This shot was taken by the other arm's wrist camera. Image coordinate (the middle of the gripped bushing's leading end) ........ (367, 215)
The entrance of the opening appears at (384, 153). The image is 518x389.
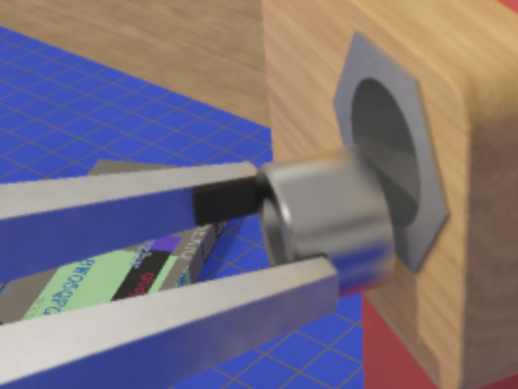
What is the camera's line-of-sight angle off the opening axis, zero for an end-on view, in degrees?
68°

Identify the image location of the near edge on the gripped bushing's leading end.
(388, 211)

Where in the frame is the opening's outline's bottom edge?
(404, 228)

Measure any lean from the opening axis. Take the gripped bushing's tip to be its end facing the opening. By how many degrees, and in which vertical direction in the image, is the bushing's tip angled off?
2° down

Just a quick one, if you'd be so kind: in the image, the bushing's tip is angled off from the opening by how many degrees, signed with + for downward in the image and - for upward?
+2°

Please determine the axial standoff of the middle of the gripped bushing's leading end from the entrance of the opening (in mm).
2 mm

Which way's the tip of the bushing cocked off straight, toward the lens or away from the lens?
Toward

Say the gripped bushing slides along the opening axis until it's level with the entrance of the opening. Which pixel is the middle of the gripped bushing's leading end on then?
(374, 213)

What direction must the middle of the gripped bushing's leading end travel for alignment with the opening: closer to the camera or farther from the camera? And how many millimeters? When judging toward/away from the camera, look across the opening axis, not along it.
Closer, 15 mm

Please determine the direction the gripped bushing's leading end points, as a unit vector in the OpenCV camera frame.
[0.92, -0.22, 0.32]

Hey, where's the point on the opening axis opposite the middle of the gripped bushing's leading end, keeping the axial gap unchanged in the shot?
(376, 155)

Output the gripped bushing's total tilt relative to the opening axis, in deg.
6°
